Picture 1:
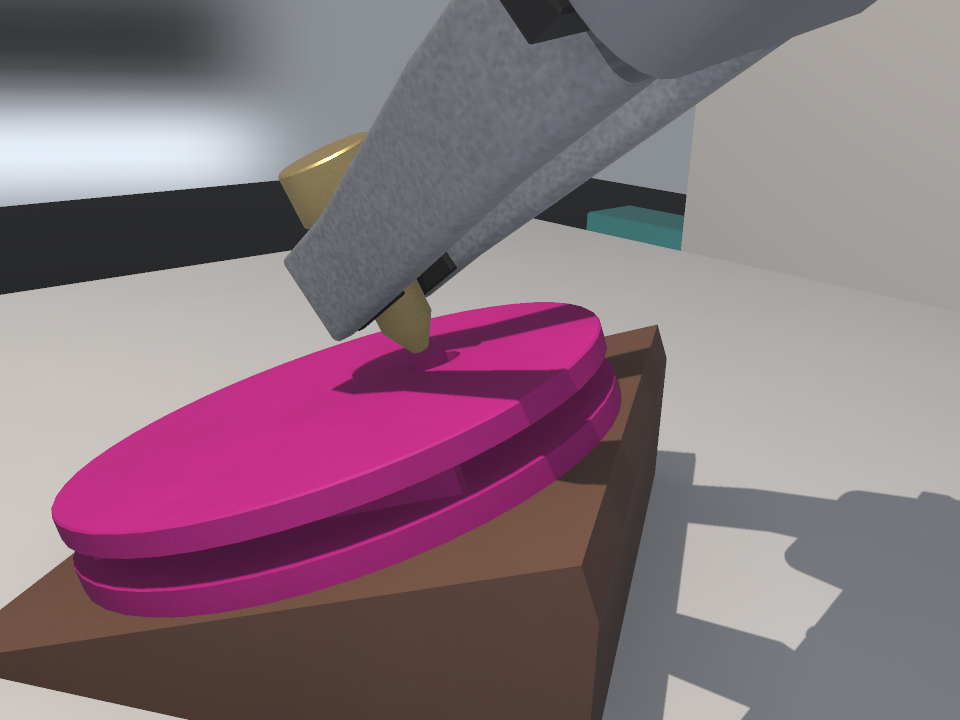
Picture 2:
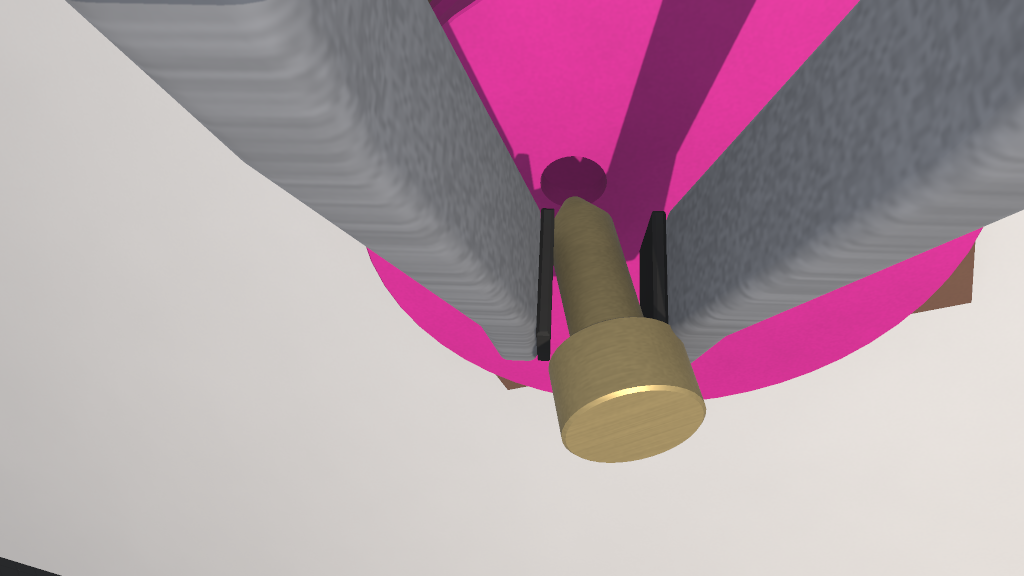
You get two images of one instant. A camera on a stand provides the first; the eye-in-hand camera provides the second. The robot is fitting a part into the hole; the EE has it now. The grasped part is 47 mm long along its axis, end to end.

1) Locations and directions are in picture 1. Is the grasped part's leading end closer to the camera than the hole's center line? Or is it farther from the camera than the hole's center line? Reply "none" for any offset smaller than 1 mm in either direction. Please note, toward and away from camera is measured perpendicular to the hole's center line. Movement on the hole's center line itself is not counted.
farther
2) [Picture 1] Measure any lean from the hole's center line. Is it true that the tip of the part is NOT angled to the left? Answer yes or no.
yes
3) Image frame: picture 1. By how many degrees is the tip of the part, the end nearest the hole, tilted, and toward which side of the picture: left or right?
8° to the right
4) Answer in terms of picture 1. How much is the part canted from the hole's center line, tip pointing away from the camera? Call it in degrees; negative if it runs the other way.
8
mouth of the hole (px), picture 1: [433, 361]
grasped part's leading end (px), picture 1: [420, 348]
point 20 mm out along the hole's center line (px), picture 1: [404, 274]
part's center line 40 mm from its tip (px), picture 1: [337, 183]
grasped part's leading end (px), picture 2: [573, 204]
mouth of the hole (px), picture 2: [573, 182]
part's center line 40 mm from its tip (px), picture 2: [623, 388]
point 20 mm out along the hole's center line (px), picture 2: [572, 262]
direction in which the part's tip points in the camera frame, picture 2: [-0.12, -0.75, 0.65]
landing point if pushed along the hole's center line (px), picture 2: [573, 192]
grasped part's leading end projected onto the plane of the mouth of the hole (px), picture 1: [425, 362]
